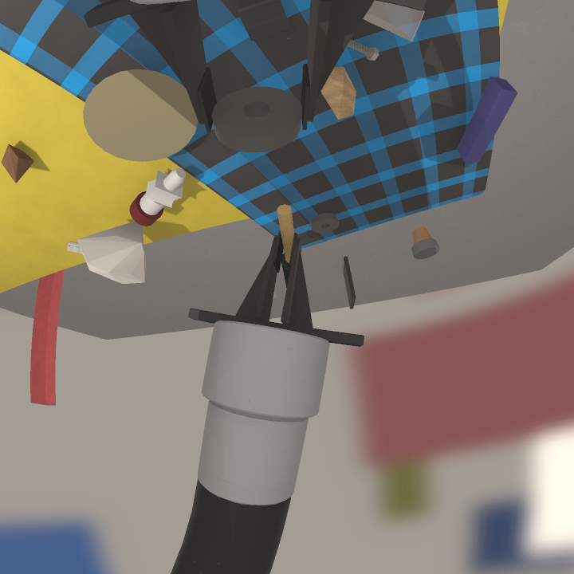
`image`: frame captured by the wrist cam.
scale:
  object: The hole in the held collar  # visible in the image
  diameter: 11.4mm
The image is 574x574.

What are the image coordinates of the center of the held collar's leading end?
(258, 124)

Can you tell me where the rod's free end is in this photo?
(284, 209)

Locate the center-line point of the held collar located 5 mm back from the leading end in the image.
(257, 115)

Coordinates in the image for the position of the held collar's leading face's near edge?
(261, 152)

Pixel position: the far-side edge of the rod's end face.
(283, 204)

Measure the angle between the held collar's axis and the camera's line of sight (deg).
51°

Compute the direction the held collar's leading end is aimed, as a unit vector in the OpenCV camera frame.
[0.00, 0.32, 0.95]

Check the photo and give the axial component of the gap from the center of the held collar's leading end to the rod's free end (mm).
53.9 mm

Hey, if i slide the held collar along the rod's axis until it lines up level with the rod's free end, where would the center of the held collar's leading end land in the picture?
(273, 206)

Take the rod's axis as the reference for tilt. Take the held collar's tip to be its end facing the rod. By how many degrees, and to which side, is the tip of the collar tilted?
5° to the left

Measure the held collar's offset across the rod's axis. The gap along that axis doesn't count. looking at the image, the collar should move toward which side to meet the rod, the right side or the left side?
the right side

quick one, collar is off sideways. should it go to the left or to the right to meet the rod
to the right

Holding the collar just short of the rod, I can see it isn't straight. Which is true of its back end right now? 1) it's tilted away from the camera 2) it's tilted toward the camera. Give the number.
2

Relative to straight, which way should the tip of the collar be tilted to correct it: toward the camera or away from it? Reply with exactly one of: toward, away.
toward

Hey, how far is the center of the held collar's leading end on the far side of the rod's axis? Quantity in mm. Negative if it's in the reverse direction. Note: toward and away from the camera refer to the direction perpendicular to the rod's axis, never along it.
3.9

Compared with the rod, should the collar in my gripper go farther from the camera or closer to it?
It should go closer to the camera.

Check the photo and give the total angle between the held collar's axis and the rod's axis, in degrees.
9°
